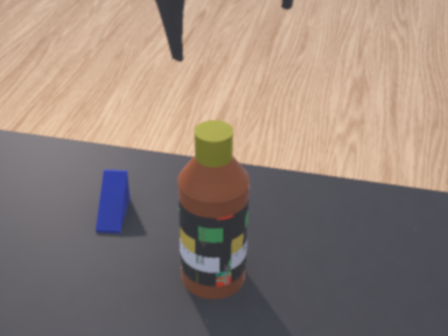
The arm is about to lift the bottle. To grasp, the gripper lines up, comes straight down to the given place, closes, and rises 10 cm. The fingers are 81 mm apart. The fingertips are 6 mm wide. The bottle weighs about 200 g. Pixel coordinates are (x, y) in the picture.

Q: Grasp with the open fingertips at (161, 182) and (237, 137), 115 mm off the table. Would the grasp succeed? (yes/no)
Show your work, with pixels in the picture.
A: Way in: clear.
The fingers overlap it by 32 mm from their tips.
They meet a corner or a slope.
That's too steep for friction to hold.
Answer: no
